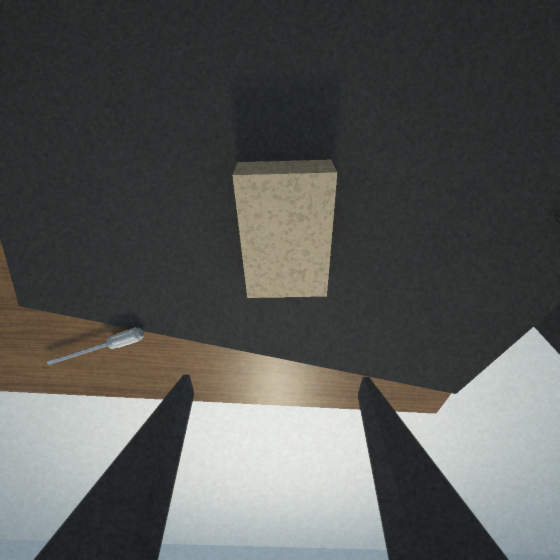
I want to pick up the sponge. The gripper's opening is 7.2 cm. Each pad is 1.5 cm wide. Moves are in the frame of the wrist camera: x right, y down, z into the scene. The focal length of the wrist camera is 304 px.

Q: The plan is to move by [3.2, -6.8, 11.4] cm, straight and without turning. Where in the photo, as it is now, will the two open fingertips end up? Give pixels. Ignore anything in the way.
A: [273, 250] and [362, 251]

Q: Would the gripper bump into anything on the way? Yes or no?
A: Yes

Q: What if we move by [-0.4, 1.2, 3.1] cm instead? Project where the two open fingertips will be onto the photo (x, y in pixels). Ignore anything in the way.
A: [201, 385] and [337, 387]

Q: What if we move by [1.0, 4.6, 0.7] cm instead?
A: [217, 480] and [377, 481]
